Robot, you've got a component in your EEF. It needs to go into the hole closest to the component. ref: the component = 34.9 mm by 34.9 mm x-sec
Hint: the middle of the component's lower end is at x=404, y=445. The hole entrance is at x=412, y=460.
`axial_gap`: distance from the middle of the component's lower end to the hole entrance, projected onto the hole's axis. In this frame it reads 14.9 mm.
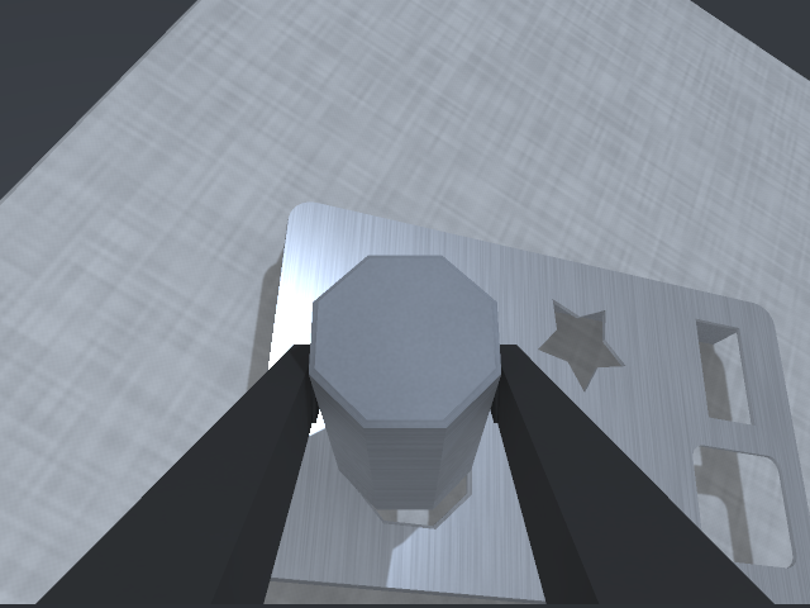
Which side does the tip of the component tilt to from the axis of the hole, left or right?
right
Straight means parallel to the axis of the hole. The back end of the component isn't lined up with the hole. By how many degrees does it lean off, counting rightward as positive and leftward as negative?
-19°
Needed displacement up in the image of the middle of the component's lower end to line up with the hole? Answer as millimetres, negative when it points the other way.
-0.1
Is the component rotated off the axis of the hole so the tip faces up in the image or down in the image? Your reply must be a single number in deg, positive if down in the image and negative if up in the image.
1
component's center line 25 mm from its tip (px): x=404, y=416
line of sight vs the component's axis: 16°
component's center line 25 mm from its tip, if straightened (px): x=439, y=420
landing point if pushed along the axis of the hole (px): x=387, y=457
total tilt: 19°
